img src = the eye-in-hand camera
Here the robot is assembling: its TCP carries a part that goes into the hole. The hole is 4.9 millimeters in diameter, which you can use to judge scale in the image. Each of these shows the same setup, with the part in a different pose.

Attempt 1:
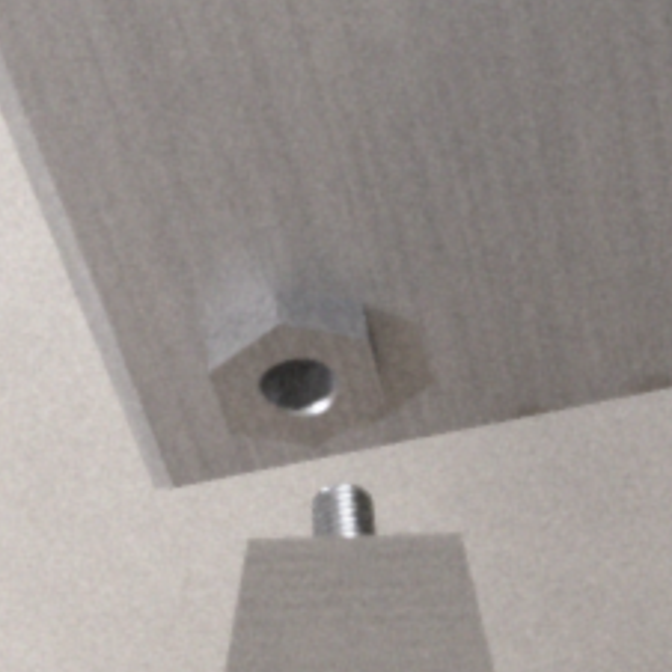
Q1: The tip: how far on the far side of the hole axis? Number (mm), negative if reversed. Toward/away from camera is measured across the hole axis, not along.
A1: 1
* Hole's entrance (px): (298, 387)

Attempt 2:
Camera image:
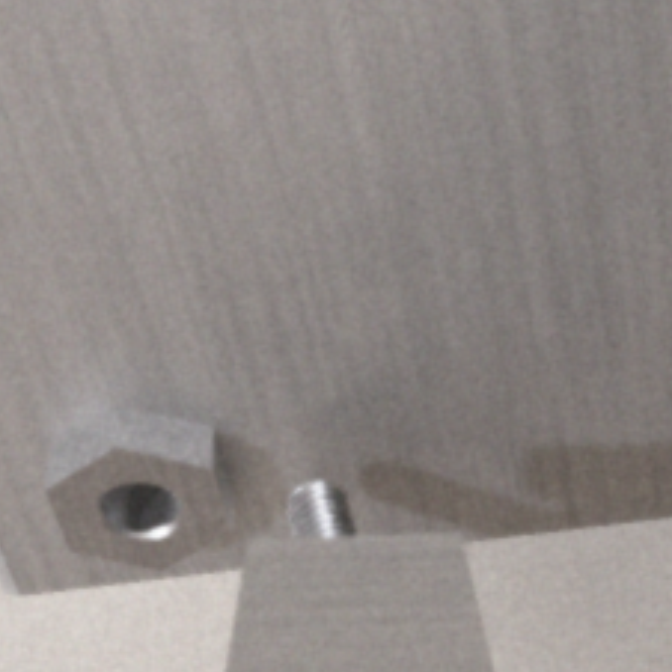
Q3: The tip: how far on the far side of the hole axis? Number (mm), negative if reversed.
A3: -2
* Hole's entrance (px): (139, 511)

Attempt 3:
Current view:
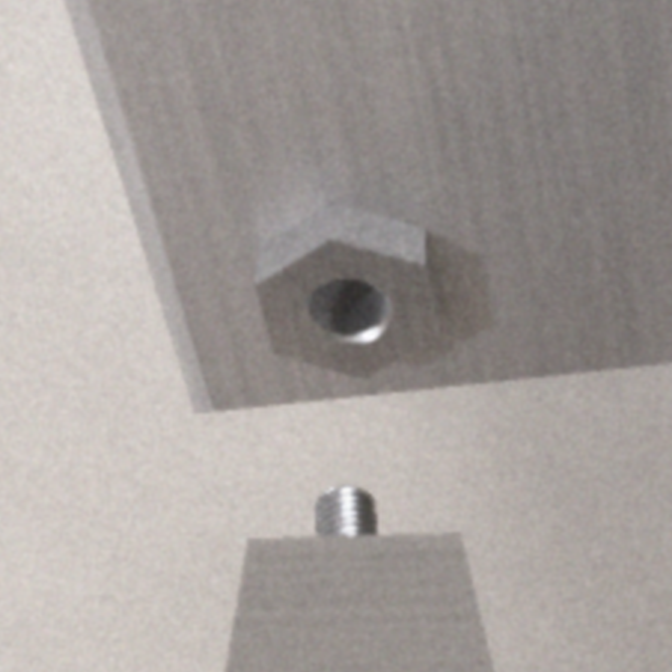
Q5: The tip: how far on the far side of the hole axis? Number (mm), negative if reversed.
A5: 10
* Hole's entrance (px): (348, 311)

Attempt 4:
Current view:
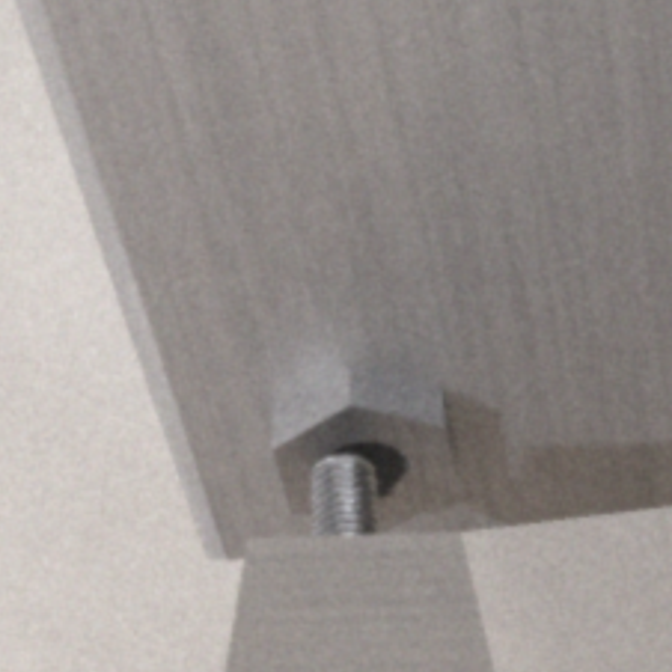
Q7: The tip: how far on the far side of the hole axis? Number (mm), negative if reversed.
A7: 0
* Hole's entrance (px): (366, 470)

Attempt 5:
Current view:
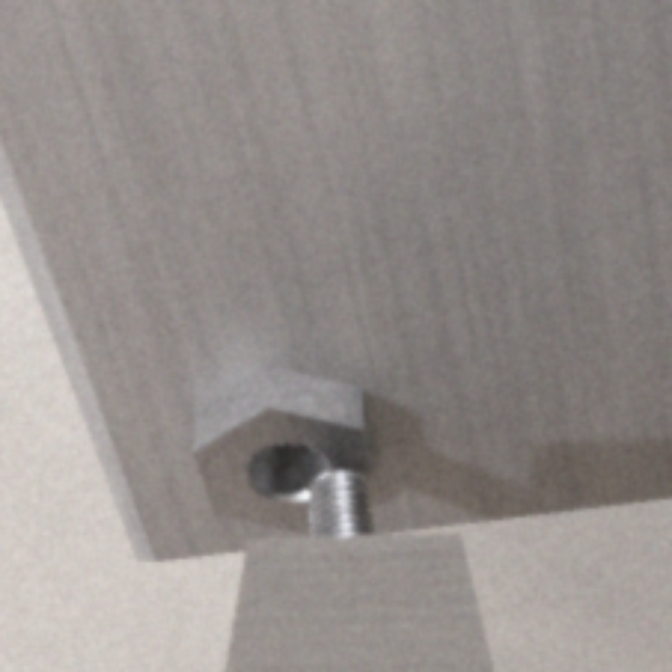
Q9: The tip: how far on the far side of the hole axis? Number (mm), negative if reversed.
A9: 0
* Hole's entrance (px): (287, 473)

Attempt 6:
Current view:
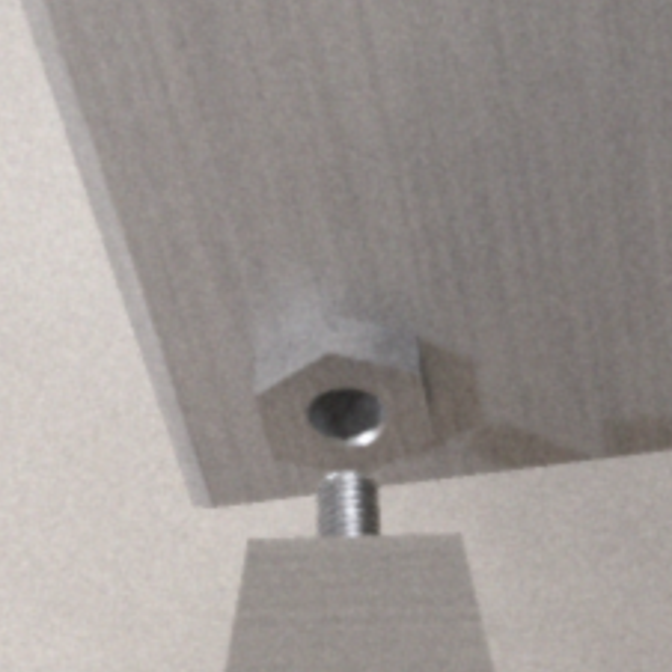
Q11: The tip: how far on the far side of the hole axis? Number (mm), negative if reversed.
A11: 0
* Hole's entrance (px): (345, 417)

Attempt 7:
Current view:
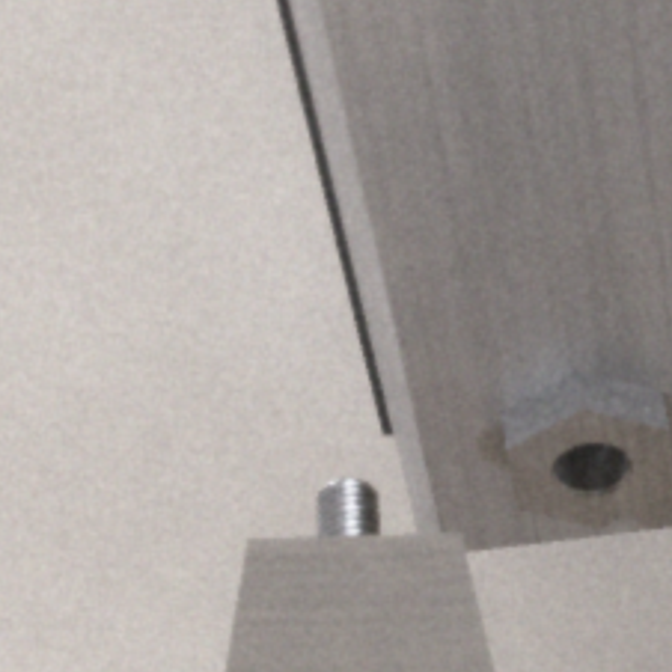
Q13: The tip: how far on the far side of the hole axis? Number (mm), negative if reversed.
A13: -7
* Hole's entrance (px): (592, 470)

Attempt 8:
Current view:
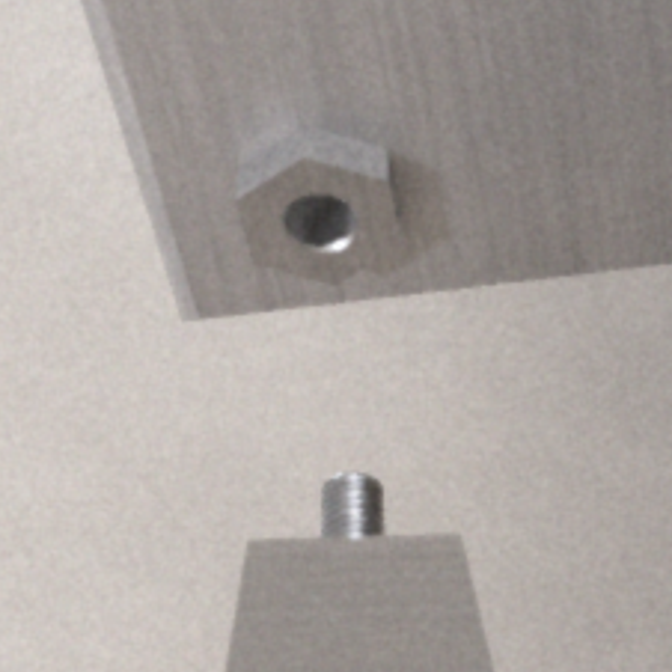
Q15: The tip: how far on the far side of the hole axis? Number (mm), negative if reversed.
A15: 2
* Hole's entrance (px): (319, 223)
